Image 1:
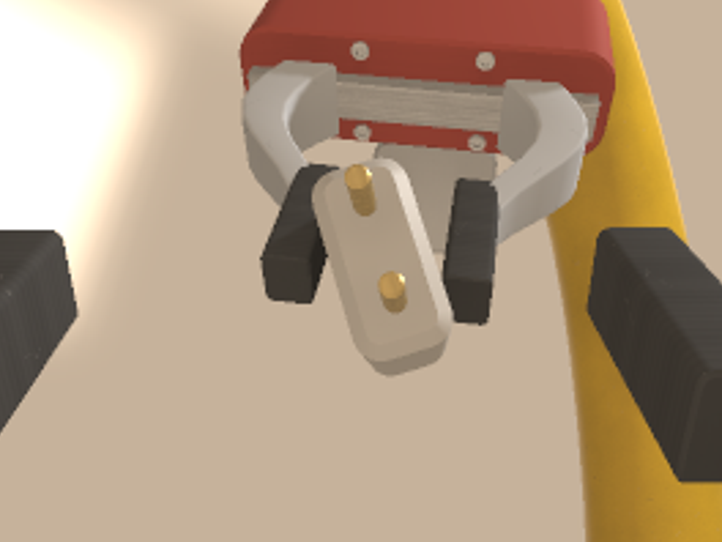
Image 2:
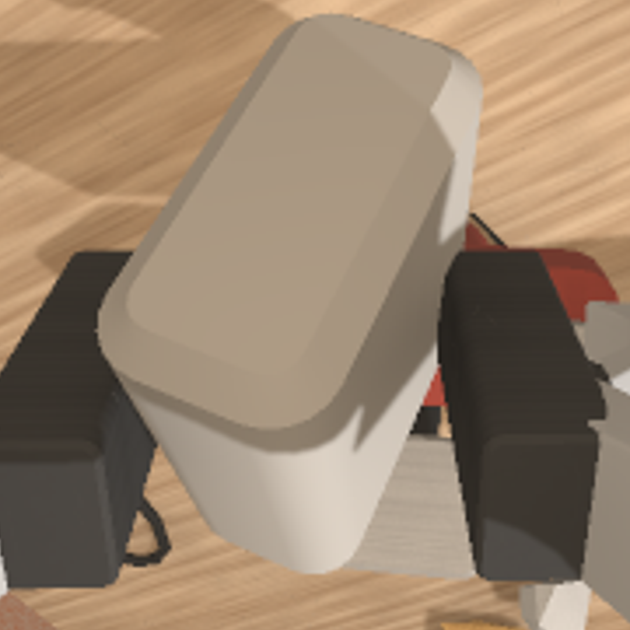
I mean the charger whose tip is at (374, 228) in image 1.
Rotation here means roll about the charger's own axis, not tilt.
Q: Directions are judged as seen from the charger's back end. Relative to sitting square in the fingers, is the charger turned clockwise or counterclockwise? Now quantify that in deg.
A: Clockwise, 25°
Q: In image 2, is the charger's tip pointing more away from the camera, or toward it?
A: Away
